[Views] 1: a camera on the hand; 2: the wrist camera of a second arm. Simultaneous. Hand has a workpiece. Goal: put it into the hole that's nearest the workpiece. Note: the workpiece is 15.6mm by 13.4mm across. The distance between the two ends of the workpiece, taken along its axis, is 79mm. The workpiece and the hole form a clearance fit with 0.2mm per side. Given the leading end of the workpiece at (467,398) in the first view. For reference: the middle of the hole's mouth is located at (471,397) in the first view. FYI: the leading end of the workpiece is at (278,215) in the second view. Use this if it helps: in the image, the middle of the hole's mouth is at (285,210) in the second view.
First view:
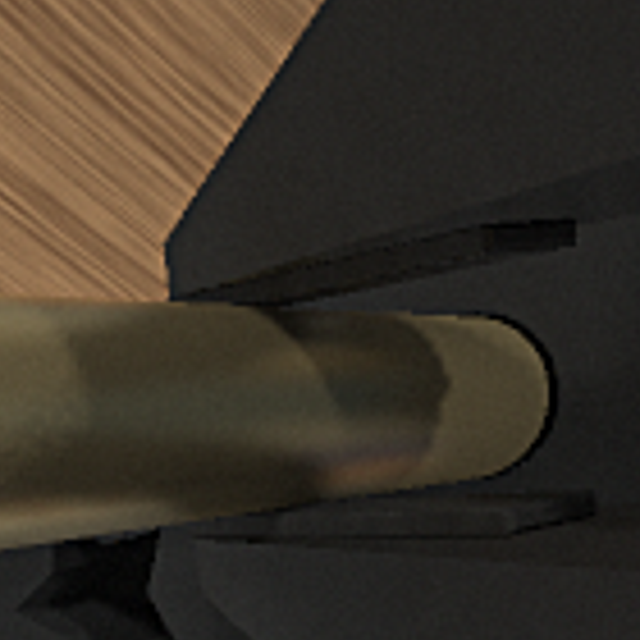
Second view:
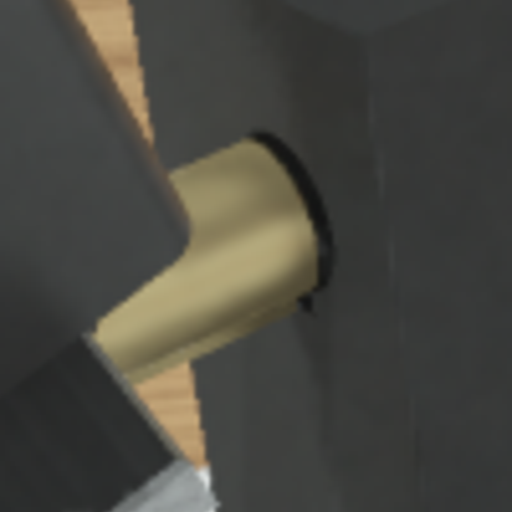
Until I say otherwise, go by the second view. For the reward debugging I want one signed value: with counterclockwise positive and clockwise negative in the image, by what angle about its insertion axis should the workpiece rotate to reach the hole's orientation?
8.2°
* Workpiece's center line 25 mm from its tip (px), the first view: (327,406)
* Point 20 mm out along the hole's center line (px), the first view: (384,412)
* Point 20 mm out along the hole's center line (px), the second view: (77,301)
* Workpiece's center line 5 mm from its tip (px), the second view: (225,238)
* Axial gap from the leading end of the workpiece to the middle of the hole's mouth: 0.0007 m
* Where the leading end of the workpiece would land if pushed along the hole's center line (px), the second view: (285,211)
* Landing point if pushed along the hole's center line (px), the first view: (470,398)
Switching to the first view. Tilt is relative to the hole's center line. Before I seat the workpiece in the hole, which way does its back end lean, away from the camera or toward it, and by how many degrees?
Away from the camera, by 4.2 degrees.
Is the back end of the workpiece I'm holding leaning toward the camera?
No.
